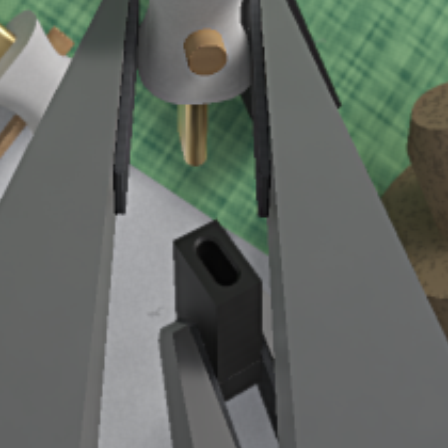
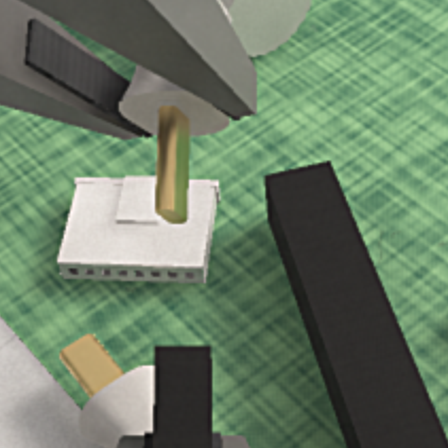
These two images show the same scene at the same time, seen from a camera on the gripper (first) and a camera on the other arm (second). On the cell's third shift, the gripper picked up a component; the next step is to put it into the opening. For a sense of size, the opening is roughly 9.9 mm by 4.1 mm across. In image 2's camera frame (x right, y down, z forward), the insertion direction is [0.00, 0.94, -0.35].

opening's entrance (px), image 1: (216, 260)
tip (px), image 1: (192, 144)
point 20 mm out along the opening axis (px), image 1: (215, 177)
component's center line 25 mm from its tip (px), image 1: (194, 25)
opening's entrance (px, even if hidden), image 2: (182, 354)
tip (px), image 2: (171, 216)
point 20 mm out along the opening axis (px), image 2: (182, 238)
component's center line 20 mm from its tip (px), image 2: (174, 111)
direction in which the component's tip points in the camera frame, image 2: [-0.03, 0.94, -0.34]
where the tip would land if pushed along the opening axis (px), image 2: (170, 359)
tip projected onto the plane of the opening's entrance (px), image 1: (195, 249)

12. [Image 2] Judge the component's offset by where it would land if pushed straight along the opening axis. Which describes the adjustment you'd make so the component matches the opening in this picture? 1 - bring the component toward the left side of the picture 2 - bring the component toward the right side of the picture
2

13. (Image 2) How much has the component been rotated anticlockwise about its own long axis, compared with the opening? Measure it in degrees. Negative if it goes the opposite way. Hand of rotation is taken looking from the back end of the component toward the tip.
-20.2

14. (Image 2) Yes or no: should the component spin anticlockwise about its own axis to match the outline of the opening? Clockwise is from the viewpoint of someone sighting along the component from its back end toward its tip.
yes

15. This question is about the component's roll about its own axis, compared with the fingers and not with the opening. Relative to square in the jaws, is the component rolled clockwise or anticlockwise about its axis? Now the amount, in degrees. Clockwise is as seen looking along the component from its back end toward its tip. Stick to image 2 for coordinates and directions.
anticlockwise, 10.8°

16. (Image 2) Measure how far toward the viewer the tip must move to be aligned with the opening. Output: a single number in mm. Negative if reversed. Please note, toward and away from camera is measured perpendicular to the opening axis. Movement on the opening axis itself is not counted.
3.8

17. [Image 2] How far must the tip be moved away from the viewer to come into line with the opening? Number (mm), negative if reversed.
-3.8

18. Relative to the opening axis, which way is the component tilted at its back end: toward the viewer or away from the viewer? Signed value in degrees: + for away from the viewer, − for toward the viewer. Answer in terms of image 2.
-0.5

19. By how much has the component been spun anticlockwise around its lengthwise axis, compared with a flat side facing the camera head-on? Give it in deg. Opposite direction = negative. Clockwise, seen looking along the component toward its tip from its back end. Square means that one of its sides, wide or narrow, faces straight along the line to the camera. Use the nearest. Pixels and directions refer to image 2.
-21.4

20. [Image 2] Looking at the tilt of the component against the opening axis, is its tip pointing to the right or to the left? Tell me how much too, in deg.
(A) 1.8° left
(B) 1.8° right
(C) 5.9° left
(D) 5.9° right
A

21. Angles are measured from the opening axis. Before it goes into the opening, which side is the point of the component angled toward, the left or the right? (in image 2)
It's angled toward the left.
